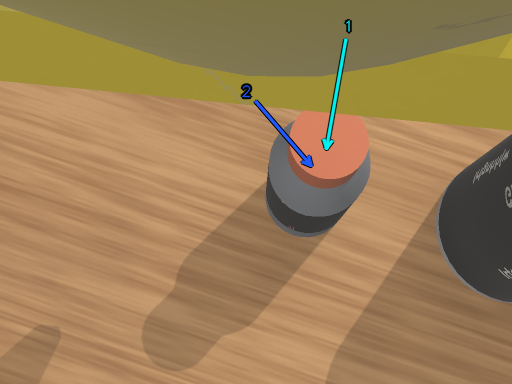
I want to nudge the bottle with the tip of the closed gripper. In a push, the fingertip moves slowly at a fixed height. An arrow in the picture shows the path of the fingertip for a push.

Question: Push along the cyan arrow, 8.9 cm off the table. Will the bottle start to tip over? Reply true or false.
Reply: true
